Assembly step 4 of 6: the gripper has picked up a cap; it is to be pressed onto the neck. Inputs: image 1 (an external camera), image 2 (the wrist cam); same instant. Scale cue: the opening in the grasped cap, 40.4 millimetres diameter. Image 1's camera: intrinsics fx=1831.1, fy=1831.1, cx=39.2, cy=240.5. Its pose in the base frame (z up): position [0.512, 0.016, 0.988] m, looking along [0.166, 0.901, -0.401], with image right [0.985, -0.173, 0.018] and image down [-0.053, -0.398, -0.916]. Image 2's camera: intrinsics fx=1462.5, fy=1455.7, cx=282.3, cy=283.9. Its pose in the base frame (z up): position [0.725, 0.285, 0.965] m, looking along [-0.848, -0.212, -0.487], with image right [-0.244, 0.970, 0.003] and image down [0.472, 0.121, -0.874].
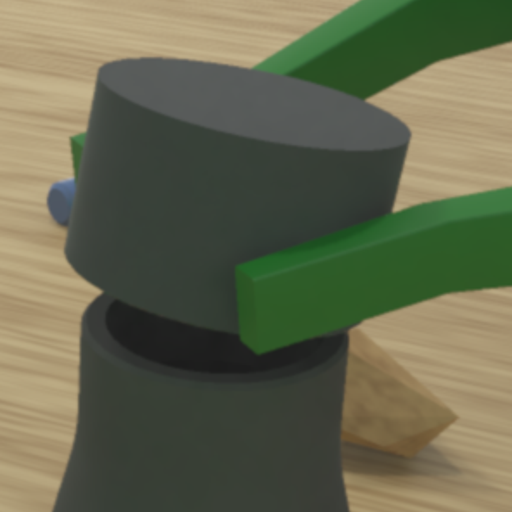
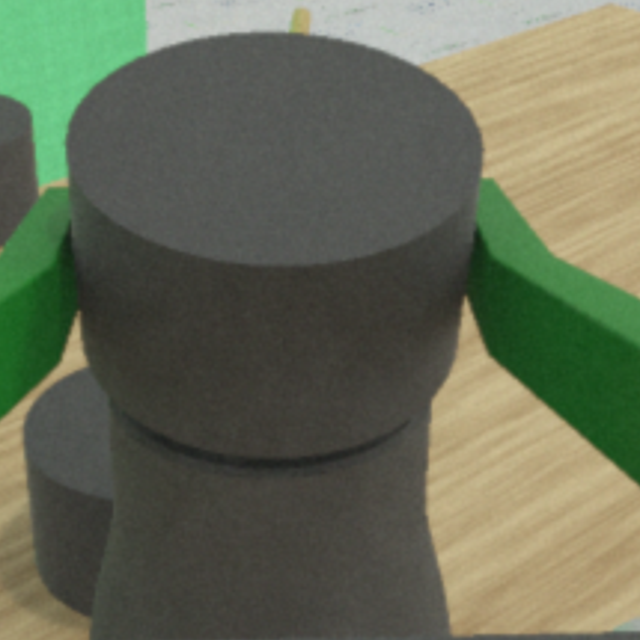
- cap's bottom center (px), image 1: (215, 278)
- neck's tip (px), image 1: (214, 322)
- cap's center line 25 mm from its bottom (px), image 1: (251, 112)
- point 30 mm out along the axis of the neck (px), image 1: (226, 129)
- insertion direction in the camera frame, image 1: [-0.02, 0.92, 0.40]
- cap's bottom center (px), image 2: (269, 323)
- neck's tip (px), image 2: (270, 376)
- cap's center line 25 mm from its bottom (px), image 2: (274, 149)
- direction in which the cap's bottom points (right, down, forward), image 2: [-0.03, 0.77, 0.64]
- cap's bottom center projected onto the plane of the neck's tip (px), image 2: (270, 374)
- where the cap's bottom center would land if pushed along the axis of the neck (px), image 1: (212, 323)

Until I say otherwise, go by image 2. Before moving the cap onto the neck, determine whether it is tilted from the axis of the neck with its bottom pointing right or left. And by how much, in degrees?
left, 1°

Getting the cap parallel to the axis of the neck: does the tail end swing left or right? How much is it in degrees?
left, 1°

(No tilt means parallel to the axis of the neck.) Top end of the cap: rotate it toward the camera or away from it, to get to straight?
Away

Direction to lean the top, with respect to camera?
Away from the camera.

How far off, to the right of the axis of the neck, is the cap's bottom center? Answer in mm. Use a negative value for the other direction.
0.0

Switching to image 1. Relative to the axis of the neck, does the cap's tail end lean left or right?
right

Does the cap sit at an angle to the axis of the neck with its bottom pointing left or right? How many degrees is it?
left, 8°
